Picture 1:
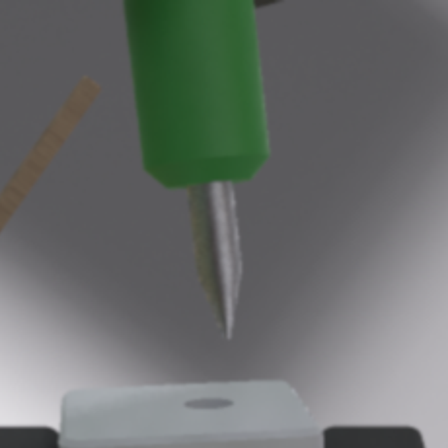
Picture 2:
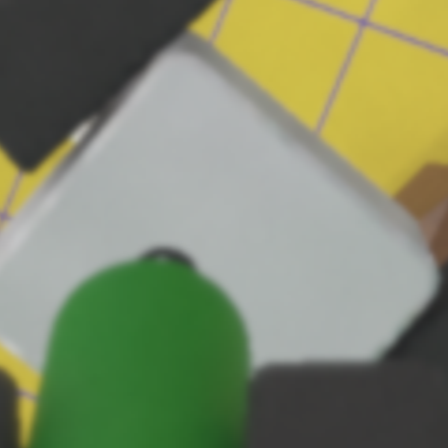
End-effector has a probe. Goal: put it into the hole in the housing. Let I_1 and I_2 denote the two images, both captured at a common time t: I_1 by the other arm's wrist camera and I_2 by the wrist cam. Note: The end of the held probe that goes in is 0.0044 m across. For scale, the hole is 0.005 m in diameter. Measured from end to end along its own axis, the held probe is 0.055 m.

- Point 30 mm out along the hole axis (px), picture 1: (198, 92)

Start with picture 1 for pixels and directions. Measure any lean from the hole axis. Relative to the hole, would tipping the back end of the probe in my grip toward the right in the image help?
Yes
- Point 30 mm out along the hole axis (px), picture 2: (156, 385)
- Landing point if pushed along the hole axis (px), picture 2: (162, 242)
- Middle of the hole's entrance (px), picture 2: (164, 282)

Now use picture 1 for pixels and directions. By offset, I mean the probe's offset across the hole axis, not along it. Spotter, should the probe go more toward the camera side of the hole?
No
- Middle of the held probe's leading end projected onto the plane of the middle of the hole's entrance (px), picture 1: (229, 407)
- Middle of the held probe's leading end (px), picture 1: (227, 338)
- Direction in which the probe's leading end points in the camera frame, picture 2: [-0.01, -0.44, 0.90]
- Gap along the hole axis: 6.8 mm
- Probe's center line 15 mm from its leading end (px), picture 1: (209, 182)
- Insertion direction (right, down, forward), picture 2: [-0.03, -0.30, 0.95]
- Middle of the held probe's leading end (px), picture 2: (161, 261)
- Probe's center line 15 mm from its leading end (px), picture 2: (151, 344)
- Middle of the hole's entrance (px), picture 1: (208, 403)

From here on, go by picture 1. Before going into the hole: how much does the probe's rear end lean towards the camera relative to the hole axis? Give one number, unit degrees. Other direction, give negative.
-7

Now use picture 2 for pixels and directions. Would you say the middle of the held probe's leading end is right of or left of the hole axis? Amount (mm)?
0.1 mm left
